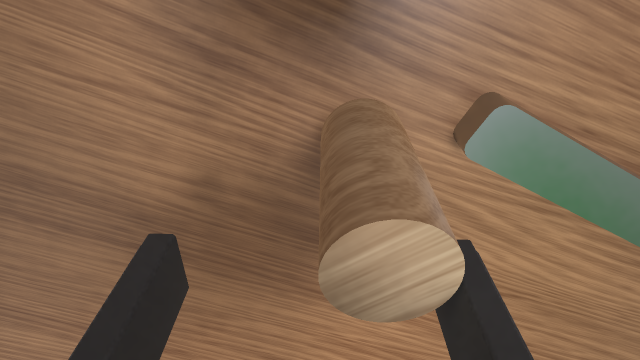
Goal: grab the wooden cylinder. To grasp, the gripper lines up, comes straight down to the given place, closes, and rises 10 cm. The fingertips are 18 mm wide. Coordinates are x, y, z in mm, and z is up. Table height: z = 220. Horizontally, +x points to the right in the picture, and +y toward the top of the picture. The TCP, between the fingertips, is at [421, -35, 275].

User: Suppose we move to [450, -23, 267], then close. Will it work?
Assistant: Yes

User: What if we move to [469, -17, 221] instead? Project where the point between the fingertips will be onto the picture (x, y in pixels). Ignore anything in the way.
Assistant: [442, 123]

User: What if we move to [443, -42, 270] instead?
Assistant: [385, 270]

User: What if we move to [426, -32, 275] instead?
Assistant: [329, 256]

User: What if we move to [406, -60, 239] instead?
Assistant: [276, 242]

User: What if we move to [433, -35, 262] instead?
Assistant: [349, 234]

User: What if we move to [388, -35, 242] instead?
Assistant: [217, 194]

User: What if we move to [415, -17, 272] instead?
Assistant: [282, 203]
